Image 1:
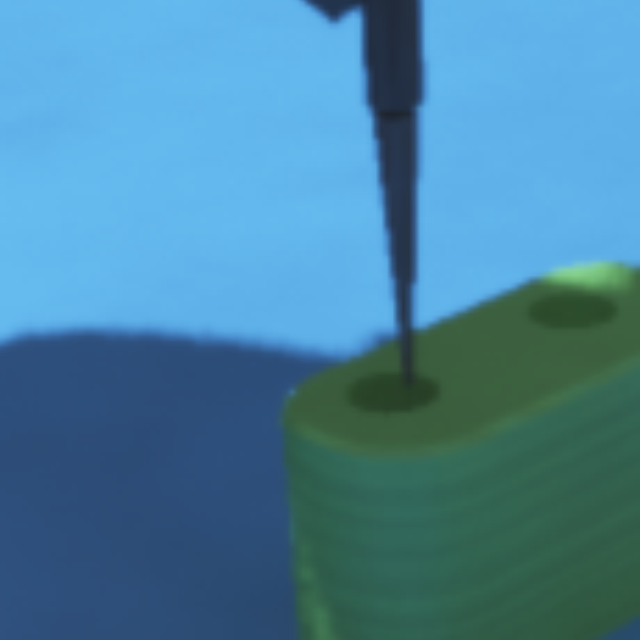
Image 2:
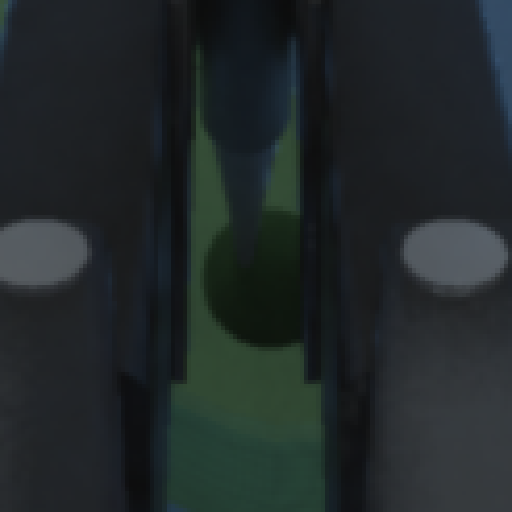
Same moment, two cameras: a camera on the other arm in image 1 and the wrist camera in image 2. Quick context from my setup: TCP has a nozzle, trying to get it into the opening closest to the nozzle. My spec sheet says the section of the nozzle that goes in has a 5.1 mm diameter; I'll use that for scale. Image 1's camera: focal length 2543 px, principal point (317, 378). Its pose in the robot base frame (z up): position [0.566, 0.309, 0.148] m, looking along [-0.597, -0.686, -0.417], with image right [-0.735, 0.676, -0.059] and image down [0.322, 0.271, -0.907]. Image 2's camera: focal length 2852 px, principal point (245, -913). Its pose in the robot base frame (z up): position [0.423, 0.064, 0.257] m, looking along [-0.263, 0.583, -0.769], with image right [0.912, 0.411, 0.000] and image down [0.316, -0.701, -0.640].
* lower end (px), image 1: (408, 385)
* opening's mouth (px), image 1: (391, 392)
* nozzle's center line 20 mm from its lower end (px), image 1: (400, 212)
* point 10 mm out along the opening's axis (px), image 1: (387, 306)
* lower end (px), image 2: (245, 260)
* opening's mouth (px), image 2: (270, 277)
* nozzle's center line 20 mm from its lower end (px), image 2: (245, 170)
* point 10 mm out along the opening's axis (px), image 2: (271, 234)
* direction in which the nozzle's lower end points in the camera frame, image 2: [0.00, 0.64, 0.77]
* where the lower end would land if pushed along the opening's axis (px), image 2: (245, 261)
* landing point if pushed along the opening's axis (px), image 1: (408, 386)

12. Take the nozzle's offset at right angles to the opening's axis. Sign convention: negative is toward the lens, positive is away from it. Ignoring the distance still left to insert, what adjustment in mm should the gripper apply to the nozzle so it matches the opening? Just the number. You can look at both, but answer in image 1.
-1.3

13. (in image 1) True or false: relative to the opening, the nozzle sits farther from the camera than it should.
True

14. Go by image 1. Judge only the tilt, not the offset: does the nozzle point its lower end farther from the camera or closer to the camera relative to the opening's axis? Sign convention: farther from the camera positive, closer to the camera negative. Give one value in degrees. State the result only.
0.1

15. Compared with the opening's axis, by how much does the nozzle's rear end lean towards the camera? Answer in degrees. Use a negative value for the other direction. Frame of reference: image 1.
0.1

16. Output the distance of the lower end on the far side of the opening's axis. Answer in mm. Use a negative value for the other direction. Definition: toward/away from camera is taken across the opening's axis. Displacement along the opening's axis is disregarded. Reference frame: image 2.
1.2

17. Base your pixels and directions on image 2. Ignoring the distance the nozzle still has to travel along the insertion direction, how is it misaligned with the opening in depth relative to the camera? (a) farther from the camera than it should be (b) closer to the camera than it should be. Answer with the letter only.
a
